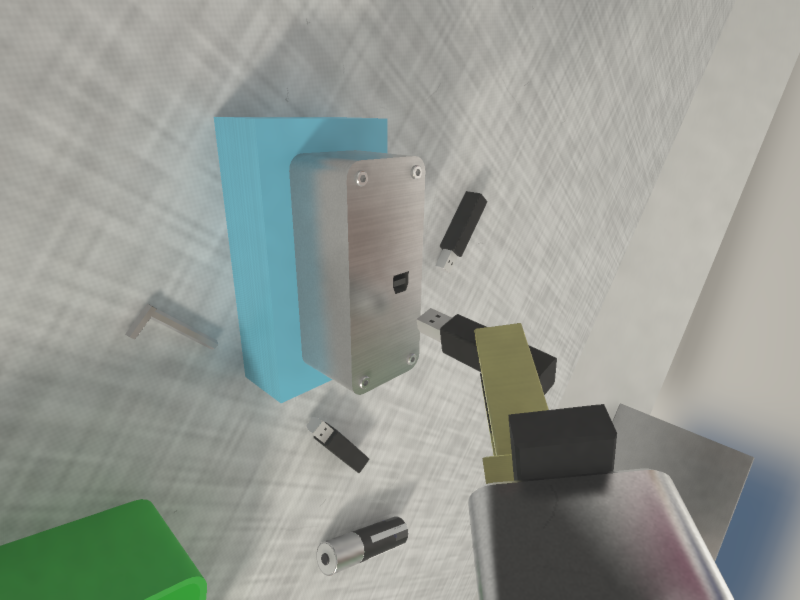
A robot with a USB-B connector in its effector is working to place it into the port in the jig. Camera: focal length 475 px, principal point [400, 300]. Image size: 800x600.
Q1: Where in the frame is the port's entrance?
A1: [401, 283]

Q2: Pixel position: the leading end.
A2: [424, 320]

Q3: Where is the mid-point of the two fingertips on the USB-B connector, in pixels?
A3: [500, 355]

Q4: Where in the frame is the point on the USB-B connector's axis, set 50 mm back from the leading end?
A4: [546, 379]

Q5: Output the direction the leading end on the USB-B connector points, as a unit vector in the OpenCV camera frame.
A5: [-0.72, -0.33, 0.61]

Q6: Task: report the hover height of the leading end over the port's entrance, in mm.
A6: 11.6 mm

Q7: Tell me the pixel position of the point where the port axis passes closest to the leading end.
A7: [423, 290]

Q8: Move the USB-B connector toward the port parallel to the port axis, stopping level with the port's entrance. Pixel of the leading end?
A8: [401, 312]

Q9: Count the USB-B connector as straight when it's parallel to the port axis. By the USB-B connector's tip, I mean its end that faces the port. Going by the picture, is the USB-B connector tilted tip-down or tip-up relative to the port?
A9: tip-up

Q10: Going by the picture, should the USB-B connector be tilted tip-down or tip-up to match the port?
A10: tip-down

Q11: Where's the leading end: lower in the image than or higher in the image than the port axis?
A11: lower

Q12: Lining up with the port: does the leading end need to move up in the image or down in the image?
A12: up

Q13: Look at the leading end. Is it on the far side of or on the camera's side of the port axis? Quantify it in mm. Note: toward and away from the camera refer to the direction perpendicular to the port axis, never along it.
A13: far side, 6.5 mm

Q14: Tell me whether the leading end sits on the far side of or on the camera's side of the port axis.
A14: far side

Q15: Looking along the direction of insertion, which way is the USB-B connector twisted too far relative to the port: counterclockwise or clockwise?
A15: counterclockwise

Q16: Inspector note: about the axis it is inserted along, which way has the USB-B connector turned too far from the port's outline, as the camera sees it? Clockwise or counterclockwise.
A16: counterclockwise

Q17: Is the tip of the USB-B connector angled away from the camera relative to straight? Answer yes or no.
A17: no
